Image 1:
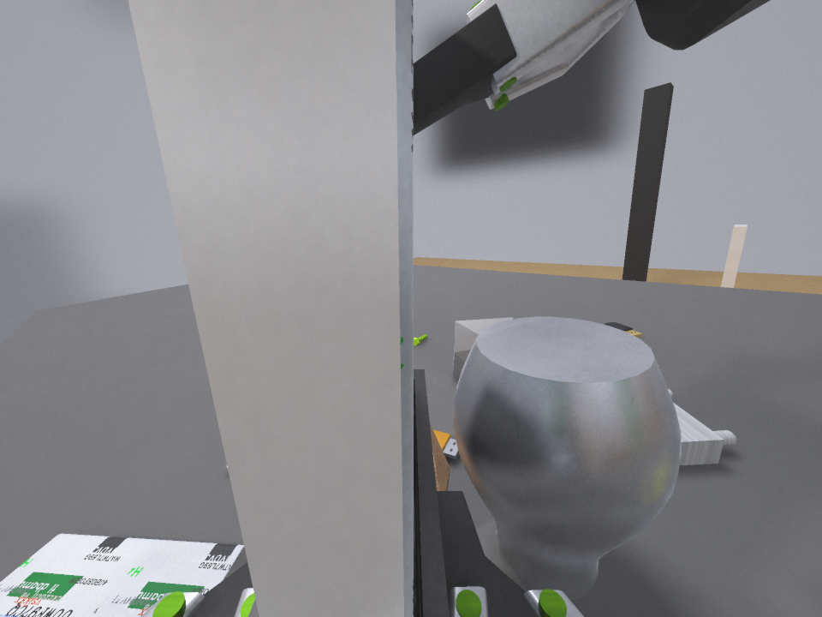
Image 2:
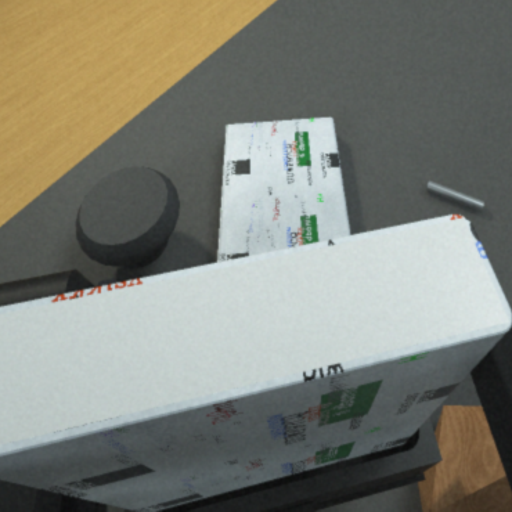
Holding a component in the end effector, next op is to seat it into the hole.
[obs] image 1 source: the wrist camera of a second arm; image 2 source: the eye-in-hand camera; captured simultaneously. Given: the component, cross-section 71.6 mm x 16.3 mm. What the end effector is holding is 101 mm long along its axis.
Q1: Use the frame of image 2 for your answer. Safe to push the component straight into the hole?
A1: Yes. It's lined up and straight, so push it straight in.
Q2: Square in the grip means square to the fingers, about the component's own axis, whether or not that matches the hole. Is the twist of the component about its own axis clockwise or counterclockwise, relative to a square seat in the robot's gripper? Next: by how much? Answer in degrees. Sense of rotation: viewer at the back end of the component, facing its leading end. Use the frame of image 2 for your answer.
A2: counterclockwise, 11°
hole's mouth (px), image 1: (372, 456)
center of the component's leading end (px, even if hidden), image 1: (374, 455)
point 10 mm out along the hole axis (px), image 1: (371, 419)
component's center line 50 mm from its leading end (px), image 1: (364, 223)
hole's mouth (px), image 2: (280, 433)
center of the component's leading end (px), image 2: (275, 437)
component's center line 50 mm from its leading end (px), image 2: (264, 399)
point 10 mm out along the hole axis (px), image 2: (279, 427)
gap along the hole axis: 1.6 mm
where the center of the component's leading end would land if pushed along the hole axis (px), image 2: (275, 438)
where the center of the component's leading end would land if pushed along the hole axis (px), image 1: (375, 461)
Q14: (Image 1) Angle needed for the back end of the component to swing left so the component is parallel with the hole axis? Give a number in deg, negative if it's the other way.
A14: 0
